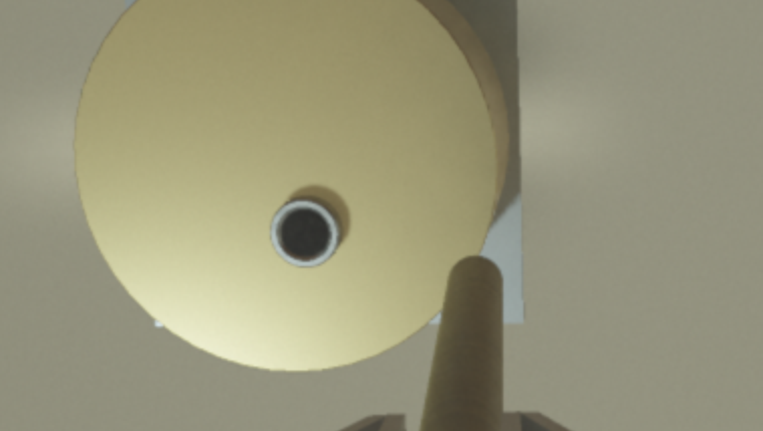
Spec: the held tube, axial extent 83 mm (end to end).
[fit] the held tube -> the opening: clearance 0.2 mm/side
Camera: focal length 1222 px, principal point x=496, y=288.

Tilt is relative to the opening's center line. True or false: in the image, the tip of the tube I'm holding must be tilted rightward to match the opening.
True
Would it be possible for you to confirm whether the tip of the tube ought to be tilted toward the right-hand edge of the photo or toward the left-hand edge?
It ought to be tilted toward the right-hand edge.
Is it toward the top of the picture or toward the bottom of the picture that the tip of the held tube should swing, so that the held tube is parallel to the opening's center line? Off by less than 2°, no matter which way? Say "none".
none
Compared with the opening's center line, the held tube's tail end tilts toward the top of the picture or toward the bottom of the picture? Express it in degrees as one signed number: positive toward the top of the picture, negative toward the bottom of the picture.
0
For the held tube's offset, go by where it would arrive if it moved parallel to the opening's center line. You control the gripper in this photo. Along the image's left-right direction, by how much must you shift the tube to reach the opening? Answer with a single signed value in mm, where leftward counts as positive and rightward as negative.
+31.7 mm
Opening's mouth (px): x=303, y=234
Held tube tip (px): x=475, y=282
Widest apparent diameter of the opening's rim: 50 px
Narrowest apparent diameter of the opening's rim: 47 px
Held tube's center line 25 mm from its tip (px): x=471, y=331
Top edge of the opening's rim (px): x=302, y=209
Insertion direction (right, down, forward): [0.06, -0.25, 0.97]
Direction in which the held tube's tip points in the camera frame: [0.00, -0.24, 0.97]
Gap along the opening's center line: 33.6 mm
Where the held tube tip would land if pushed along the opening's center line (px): x=490, y=234
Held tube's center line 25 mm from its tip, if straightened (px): x=460, y=332
